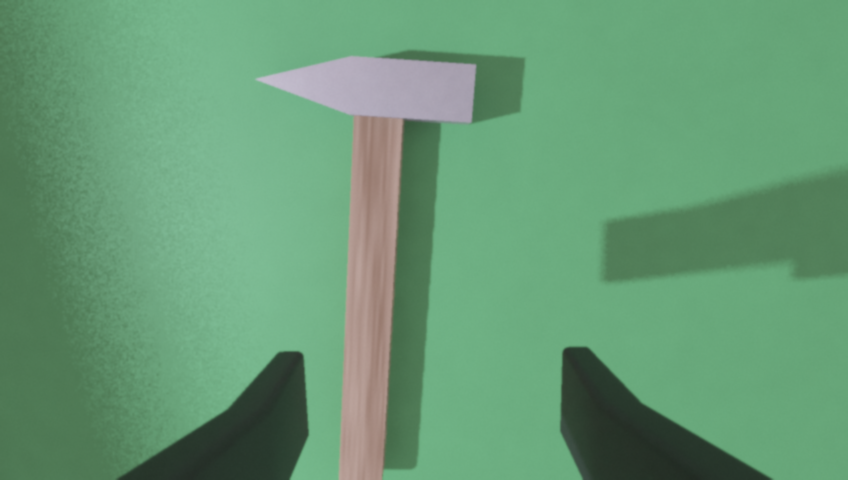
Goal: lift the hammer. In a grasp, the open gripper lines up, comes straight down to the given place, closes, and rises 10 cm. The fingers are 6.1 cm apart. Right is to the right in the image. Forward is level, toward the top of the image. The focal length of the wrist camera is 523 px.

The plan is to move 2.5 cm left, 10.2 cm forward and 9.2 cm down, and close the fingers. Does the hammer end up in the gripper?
No

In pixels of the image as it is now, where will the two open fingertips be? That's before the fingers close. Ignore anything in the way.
(286, 32) and (447, 28)

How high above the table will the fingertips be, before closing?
0.8 cm

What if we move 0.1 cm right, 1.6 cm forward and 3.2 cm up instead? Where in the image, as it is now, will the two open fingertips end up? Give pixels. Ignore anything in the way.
(266, 395) and (615, 390)
